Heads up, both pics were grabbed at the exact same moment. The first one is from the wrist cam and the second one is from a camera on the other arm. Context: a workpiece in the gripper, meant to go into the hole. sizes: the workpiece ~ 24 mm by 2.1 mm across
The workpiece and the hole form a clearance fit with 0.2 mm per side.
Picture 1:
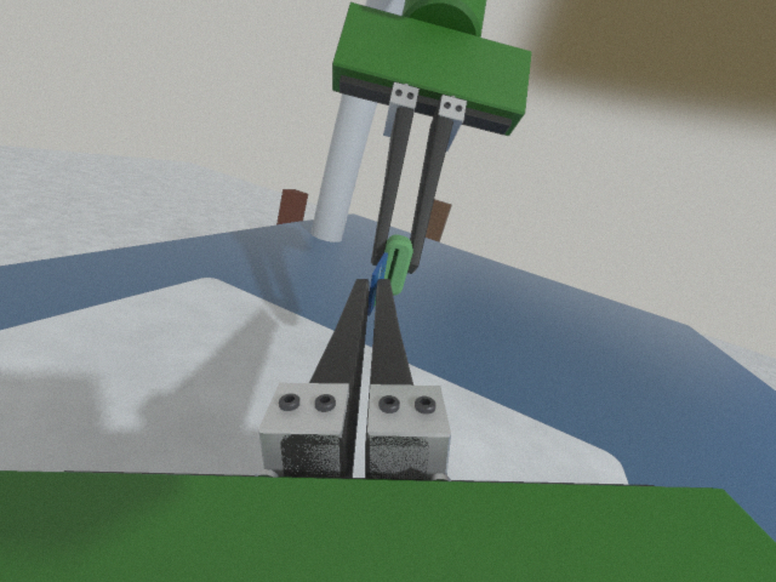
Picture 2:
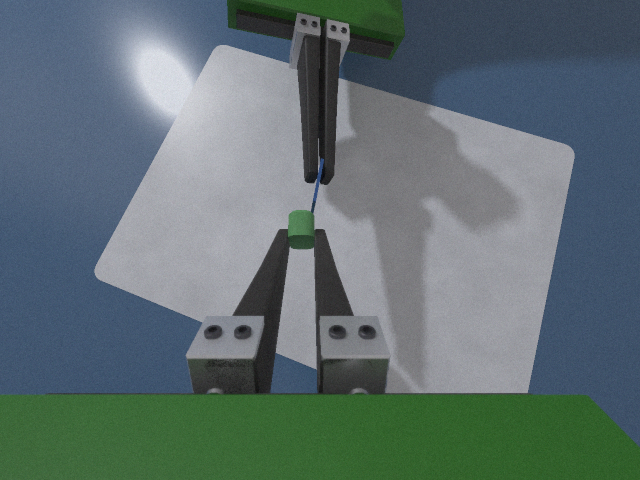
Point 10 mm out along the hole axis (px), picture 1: (392, 274)
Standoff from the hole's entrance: 6.3 mm
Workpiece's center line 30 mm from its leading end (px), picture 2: (320, 171)
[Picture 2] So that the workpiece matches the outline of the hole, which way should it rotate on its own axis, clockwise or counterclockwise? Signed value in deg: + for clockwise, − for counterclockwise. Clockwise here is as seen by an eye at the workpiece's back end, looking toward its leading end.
+4.4
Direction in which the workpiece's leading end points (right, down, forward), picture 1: [0.22, -0.42, 0.88]
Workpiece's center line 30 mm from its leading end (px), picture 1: (371, 294)
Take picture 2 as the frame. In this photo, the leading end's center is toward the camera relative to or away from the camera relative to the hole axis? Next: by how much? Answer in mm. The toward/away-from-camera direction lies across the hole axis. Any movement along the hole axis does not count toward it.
Away, 1.0 mm
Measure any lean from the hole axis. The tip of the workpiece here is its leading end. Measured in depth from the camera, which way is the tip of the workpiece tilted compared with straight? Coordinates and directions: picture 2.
Toward the camera
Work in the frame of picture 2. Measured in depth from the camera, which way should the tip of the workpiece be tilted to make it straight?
Away from the camera
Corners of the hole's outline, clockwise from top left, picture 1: (394, 248), (399, 249), (389, 287), (385, 286)
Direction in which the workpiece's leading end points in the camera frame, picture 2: [-0.17, 0.91, -0.37]
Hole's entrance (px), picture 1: (391, 268)
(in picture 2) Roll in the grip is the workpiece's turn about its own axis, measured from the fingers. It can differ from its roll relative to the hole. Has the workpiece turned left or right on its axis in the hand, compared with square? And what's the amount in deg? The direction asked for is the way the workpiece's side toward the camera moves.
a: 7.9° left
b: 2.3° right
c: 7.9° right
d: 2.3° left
a
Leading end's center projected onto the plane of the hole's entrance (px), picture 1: (383, 268)
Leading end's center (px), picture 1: (383, 271)
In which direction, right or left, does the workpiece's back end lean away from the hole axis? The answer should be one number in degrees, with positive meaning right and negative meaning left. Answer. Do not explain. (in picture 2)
+9.9
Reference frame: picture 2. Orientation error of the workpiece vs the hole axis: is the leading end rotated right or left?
Left
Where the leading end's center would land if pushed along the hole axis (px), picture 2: (312, 219)
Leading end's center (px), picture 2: (312, 209)
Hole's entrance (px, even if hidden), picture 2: (304, 218)
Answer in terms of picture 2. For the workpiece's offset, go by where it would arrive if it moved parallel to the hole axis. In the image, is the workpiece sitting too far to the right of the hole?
Yes
